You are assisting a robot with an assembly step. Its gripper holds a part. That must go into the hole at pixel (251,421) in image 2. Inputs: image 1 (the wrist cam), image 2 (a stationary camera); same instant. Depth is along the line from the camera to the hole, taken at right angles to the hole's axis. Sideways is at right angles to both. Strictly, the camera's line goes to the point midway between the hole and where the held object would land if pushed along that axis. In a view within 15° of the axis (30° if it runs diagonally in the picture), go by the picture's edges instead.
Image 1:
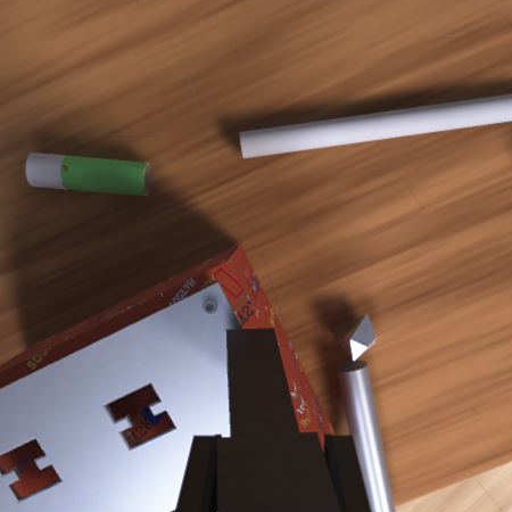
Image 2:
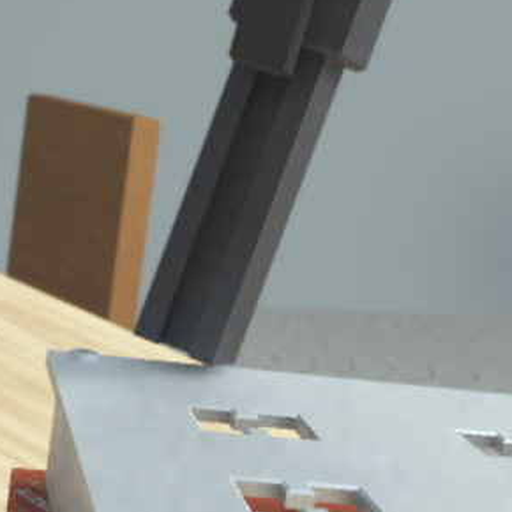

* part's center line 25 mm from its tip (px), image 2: [236, 208]
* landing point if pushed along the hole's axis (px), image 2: [182, 363]
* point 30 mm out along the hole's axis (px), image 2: [279, 216]
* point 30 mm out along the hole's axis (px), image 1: [110, 465]
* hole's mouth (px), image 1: [139, 416]
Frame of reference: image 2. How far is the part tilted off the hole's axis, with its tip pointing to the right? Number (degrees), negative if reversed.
-13
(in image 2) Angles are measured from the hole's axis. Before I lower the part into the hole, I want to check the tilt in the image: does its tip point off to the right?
No
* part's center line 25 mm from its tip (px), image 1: [256, 395]
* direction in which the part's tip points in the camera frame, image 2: [-0.35, 0.94, 0.03]
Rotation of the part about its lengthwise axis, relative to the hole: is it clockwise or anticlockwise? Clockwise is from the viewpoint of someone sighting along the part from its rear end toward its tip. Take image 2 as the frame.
clockwise
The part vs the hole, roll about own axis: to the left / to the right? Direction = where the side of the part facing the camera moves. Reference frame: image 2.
left
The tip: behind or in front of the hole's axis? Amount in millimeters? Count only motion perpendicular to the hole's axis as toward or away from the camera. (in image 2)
behind, 40 mm
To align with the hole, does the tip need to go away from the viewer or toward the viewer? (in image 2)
toward
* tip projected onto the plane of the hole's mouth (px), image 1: [250, 347]
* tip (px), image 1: [250, 350]
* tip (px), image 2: [184, 349]
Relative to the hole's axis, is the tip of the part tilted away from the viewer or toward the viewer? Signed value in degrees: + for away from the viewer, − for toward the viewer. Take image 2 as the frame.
-3
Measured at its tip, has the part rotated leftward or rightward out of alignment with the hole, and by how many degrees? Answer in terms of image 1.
Leftward, 10°
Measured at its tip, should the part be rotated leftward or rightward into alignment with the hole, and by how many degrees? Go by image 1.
Rightward, 10°
